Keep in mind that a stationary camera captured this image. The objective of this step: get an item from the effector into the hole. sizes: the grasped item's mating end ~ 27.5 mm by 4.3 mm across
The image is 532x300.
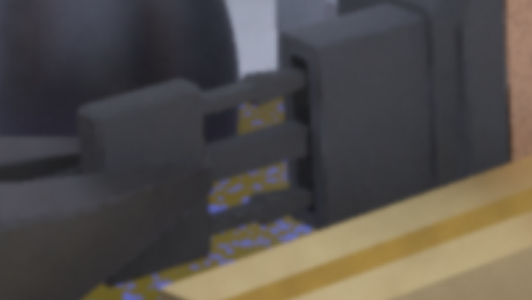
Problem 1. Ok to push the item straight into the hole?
Yes. It's lined up and straight, so guide it straight in.
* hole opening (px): (302, 134)
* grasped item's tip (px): (301, 136)
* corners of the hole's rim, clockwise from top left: (289, 53), (307, 60), (315, 214), (298, 206)
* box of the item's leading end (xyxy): [290, 66, 312, 206]
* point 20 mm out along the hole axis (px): (207, 161)
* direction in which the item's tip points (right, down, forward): [0.79, -0.24, 0.56]
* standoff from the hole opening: 0 mm
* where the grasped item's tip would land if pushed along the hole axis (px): (303, 136)
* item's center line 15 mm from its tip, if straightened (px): (230, 156)
